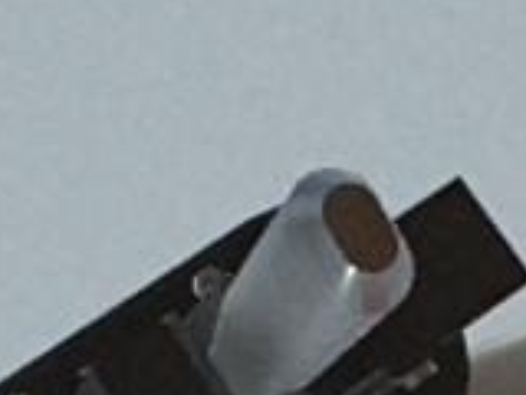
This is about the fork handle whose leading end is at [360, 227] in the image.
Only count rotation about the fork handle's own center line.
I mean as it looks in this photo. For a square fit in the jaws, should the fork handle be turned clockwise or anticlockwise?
Anticlockwise
